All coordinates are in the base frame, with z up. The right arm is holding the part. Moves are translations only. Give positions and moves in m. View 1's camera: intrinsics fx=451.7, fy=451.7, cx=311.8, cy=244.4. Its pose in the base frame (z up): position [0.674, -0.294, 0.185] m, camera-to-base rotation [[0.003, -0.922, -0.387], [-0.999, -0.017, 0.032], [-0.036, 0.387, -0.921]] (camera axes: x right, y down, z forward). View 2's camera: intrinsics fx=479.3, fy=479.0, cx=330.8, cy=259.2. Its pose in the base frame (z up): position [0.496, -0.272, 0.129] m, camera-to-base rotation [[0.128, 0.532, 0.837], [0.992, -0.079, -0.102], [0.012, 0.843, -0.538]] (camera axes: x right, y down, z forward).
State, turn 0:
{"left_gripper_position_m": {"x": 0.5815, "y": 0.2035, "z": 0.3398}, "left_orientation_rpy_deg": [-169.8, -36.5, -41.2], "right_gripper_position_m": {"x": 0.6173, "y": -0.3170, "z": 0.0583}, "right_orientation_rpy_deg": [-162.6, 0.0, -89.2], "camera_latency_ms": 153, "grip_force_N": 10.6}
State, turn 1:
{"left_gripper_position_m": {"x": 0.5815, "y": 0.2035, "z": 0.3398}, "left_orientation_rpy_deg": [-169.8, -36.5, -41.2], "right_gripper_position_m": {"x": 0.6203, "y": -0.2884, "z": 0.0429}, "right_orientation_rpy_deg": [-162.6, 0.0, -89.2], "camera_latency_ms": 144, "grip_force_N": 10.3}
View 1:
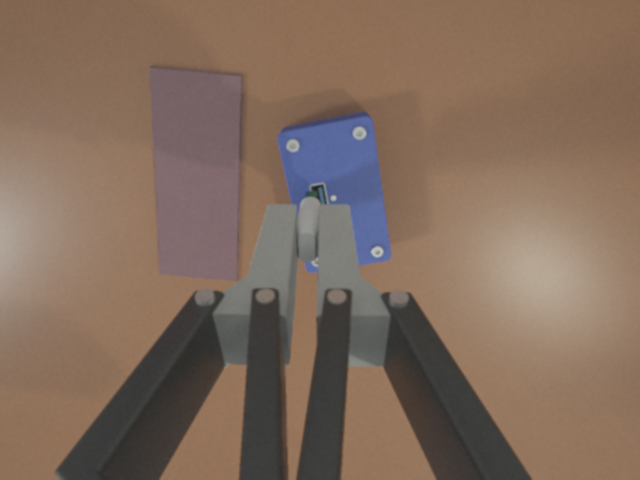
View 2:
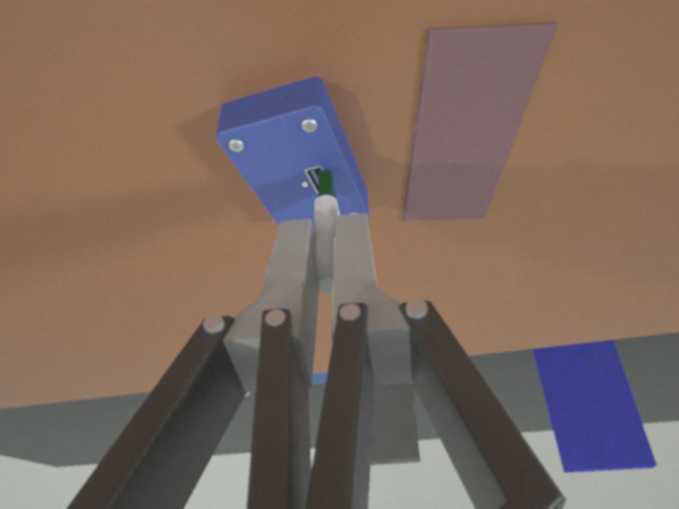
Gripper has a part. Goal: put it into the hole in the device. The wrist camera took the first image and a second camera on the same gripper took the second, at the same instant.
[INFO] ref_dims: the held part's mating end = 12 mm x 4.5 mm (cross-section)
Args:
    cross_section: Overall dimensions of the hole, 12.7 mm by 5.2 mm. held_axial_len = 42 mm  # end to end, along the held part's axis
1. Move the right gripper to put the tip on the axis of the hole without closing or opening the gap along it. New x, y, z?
{"x": 0.6219, "y": -0.2915, "z": 0.0429}

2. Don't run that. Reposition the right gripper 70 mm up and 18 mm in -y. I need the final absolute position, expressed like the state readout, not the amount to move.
{"x": 0.6203, "y": -0.3064, "z": 0.1129}
